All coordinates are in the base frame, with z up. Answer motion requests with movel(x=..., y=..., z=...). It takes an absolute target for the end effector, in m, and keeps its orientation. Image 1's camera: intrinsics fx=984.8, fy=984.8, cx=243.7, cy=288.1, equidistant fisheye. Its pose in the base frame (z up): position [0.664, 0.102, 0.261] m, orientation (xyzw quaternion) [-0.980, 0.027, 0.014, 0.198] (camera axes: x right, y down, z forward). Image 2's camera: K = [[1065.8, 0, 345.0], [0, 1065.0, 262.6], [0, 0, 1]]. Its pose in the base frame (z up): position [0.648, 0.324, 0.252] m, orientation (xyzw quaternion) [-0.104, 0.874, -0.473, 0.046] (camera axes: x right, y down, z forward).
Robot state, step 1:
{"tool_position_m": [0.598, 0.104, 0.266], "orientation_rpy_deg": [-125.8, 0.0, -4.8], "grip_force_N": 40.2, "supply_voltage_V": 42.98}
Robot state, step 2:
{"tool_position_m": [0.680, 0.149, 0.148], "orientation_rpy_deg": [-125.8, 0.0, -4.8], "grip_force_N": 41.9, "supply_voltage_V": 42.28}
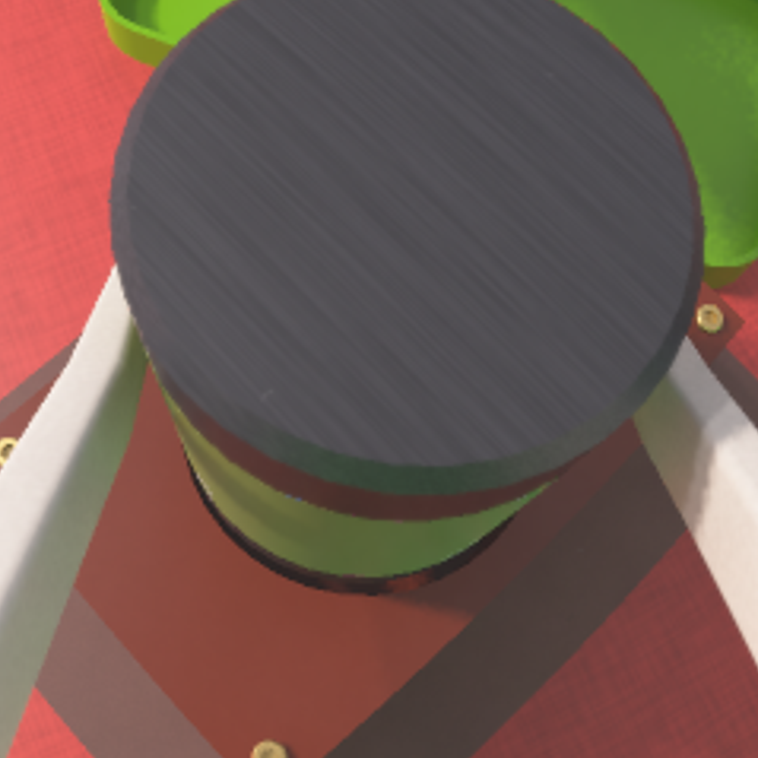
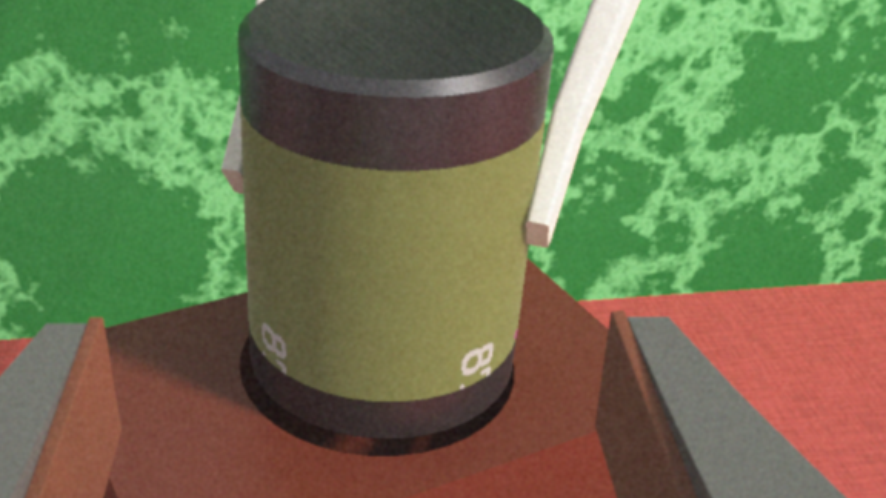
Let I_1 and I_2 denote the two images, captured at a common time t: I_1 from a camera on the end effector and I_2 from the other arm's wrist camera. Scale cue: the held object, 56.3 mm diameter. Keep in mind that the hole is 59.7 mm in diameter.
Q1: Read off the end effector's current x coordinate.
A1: 0.680 m
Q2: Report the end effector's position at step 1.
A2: [0.598, 0.104, 0.266]
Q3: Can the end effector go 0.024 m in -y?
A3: movel(x=0.680, y=0.125, z=0.148)
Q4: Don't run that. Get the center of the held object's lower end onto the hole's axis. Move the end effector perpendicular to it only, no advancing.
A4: movel(x=0.681, y=0.149, z=0.148)
